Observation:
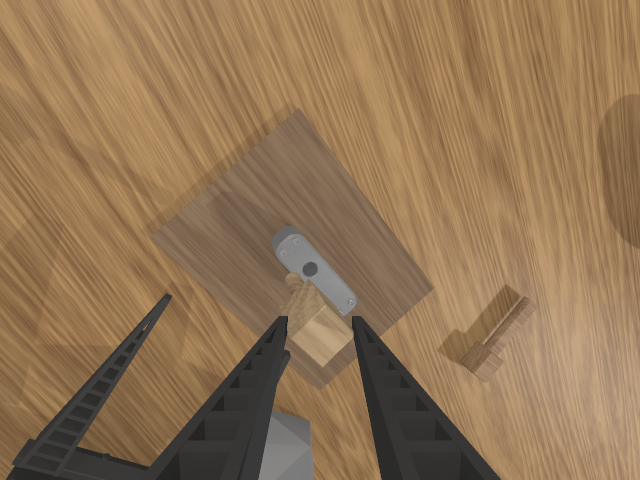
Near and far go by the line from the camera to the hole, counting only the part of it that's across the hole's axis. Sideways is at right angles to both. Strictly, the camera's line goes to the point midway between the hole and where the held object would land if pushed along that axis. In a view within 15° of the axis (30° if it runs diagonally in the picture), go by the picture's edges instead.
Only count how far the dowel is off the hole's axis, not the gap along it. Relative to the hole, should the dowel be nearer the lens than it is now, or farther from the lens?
Farther
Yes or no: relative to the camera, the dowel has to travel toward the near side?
No
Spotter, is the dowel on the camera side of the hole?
Yes
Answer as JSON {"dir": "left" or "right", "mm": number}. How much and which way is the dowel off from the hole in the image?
{"dir": "left", "mm": 11.9}
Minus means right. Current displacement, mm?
11.9 mm
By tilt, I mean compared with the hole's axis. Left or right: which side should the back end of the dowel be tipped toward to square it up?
Left
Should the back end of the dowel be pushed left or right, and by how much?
Left, 2°
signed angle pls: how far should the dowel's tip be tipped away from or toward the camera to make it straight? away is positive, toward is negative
-2°
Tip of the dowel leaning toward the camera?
No
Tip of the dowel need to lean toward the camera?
Yes
